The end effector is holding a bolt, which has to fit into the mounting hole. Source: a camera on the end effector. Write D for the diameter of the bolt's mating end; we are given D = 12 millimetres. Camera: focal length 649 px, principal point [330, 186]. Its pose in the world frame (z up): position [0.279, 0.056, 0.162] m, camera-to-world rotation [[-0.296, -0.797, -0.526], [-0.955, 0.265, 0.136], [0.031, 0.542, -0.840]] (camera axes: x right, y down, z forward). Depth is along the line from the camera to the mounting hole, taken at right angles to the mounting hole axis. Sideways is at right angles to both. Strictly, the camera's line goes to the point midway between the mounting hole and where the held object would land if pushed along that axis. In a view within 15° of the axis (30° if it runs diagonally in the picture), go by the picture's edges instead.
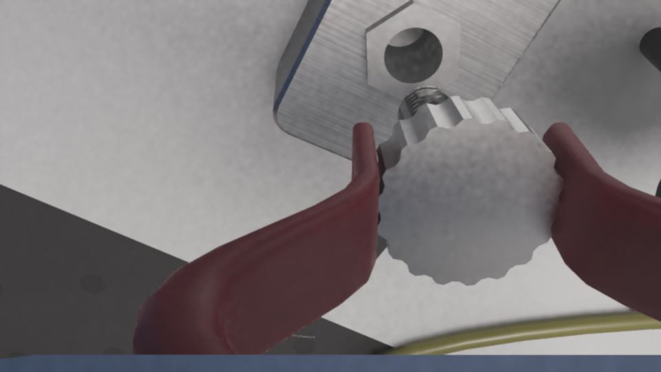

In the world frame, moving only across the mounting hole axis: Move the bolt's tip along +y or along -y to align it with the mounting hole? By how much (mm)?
1 mm -y
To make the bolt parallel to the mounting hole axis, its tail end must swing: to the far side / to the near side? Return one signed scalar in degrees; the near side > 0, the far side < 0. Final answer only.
-6
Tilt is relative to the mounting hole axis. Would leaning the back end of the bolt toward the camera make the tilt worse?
Yes
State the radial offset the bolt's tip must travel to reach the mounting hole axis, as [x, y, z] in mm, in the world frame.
[8.2, -0.9, 0.0]
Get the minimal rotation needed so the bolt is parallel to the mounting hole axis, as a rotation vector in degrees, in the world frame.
[-2, -6, 0]
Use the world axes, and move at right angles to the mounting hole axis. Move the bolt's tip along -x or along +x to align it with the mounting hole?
+x
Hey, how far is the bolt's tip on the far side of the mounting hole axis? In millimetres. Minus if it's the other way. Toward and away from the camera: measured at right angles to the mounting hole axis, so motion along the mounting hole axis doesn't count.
+8
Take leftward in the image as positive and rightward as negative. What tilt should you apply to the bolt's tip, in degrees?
-2°
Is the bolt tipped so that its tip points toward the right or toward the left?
Its tip points toward the left.
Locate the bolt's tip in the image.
[425, 112]
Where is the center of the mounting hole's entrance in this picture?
[413, 56]
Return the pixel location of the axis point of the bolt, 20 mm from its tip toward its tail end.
[442, 149]
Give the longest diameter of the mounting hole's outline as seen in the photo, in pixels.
60
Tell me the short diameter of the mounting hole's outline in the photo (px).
54
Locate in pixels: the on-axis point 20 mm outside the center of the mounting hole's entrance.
[427, 95]
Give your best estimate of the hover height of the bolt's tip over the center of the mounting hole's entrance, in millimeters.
11
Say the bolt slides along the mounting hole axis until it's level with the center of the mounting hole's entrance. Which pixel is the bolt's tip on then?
[417, 90]
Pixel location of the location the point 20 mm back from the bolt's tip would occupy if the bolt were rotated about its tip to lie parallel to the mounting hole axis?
[441, 160]
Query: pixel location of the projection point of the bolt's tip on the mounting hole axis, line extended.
[420, 76]
